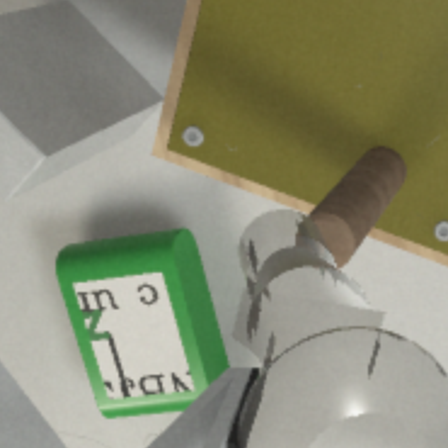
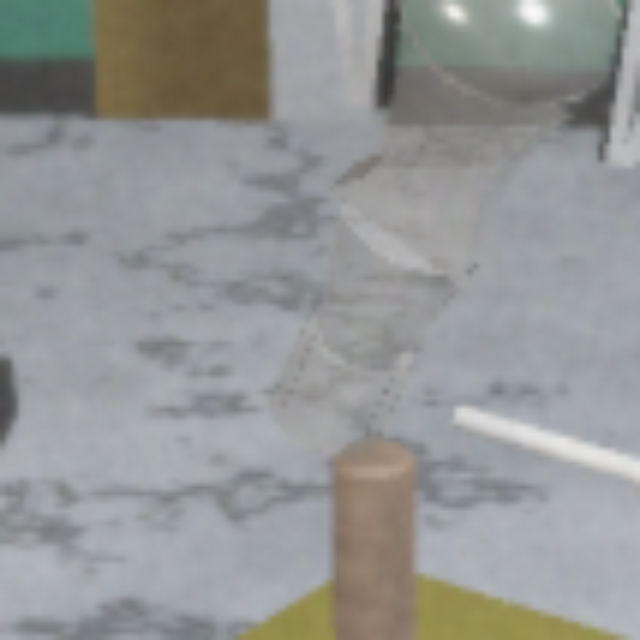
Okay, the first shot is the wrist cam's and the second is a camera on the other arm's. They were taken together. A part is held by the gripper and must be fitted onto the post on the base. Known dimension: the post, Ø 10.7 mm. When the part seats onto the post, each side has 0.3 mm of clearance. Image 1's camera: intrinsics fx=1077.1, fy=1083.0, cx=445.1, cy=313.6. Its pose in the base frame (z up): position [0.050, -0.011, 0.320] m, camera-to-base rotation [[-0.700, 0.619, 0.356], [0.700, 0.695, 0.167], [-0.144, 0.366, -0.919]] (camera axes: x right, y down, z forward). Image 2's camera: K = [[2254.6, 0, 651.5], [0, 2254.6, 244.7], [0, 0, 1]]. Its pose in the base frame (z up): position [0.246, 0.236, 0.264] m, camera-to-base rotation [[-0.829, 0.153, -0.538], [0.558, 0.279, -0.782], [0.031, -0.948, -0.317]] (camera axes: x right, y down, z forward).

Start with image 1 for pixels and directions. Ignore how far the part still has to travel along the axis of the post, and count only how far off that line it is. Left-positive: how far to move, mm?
-6.5 mm
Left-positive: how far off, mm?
6.5 mm
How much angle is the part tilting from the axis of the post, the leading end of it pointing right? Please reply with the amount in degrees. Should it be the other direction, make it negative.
-24
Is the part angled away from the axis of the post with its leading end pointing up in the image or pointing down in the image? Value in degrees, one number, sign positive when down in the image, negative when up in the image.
-4
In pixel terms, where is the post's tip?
(323, 244)
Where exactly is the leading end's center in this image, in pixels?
(281, 249)
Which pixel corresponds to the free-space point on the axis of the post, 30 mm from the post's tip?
(273, 306)
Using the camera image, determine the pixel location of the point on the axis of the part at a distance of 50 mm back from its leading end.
(334, 387)
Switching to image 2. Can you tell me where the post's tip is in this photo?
(372, 454)
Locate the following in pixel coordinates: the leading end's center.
(324, 421)
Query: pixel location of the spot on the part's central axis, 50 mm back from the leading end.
(472, 97)
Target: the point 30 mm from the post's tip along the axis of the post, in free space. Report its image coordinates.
(370, 232)
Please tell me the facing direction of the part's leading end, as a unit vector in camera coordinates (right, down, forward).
[-0.41, 0.81, 0.42]
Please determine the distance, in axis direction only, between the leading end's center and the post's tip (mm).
3.8 mm
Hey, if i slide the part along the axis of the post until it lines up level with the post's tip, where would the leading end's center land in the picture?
(324, 448)
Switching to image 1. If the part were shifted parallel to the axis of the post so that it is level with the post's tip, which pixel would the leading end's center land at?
(287, 242)
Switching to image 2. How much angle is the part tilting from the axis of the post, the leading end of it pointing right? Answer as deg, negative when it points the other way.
-21
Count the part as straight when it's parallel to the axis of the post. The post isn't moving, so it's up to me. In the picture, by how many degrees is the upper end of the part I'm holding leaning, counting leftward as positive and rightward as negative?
-21°
